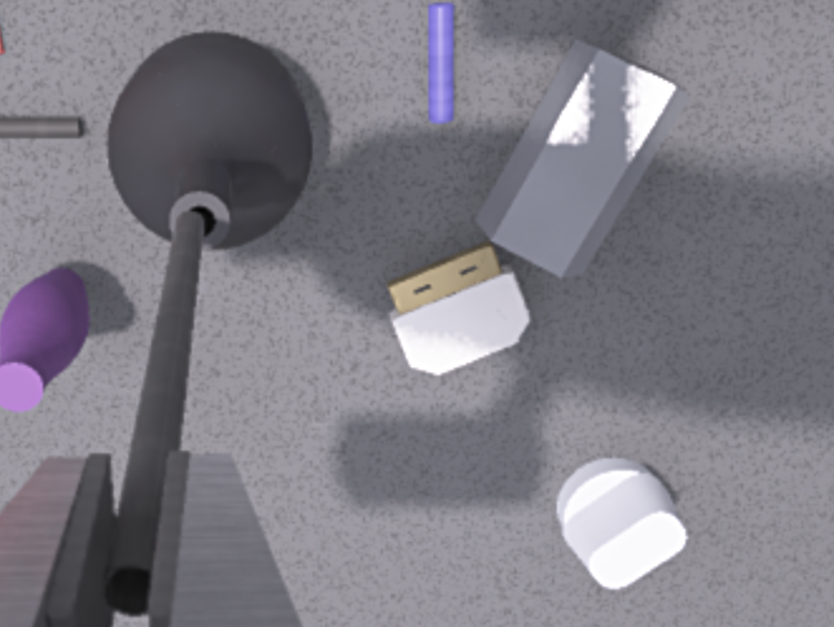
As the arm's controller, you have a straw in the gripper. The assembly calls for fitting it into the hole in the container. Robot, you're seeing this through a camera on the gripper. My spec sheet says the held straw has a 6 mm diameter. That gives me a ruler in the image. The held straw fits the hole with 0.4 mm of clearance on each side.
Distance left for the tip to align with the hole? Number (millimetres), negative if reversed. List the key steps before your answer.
Tip at (189, 225), hole at (199, 221)
Gap along the axis ≈ 0.2 mm
Pushed straight in, it lands at (189, 224)
Its miss has a component of 9.2 px left
Scale that way ≈ 4.88 px/mm
Offset = 9.2 / 4.88 = 1.9 mm
Answer: -1.9
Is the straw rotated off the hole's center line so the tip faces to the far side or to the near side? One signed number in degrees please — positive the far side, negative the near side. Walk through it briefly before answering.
If it were straight, the straw would be seen about 16° from end-on
It's seen about 16° from end-on
Its tail end leans 16 - 16 = 0°
Answer: 0
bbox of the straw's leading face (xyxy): [175, 210, 204, 239]
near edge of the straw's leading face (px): (192, 210)
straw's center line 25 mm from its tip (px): (184, 262)
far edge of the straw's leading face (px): (187, 238)
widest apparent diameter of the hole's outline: 33 px
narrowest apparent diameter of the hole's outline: 31 px
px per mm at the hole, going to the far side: 4.7
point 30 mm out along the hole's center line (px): (193, 267)
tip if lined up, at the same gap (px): (199, 221)
